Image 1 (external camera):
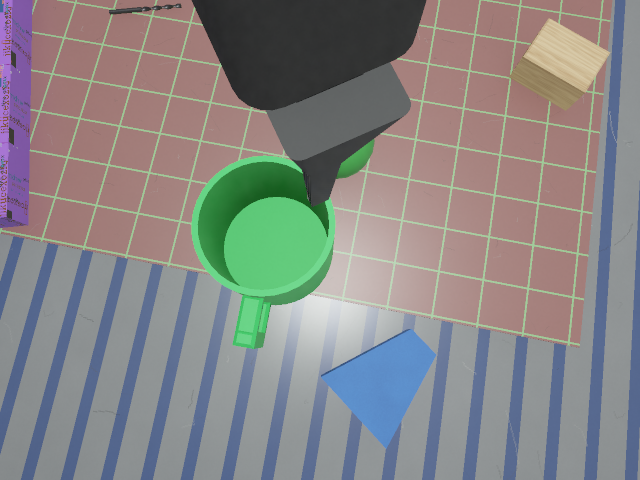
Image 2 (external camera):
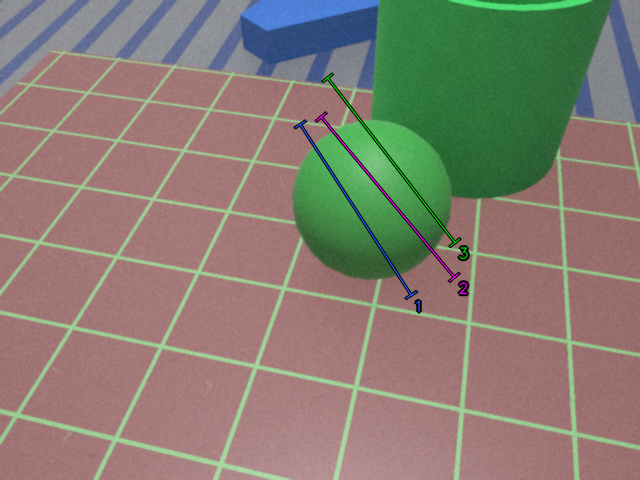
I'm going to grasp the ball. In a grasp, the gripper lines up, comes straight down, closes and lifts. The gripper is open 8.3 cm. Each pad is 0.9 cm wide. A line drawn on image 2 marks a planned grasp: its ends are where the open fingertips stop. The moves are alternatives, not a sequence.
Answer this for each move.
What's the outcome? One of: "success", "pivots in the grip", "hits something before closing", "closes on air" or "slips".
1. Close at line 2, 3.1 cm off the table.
success
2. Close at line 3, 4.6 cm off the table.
slips
